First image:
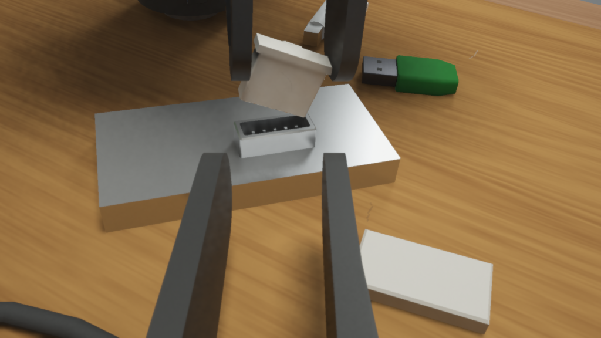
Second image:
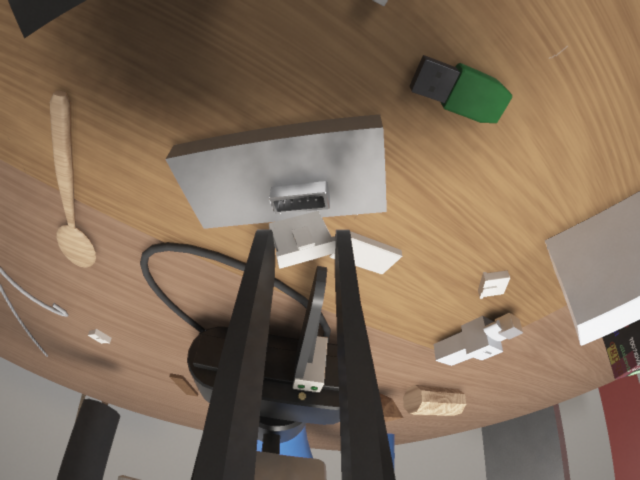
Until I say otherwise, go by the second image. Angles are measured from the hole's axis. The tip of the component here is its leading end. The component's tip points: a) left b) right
a
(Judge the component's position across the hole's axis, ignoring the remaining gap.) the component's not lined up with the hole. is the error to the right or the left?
to the left
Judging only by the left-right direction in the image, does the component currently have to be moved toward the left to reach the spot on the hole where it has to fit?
No
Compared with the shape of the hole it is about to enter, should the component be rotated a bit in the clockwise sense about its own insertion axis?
No
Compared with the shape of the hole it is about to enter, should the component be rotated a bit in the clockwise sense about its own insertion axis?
No
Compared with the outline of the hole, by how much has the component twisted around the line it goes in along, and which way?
Clockwise, 8°.
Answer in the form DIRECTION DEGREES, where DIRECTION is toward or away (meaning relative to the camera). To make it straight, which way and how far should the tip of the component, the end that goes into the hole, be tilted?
toward 5
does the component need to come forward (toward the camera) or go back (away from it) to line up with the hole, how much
forward, 1.4 mm
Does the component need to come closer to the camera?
Yes.
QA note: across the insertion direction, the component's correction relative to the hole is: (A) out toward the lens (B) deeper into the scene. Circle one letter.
A
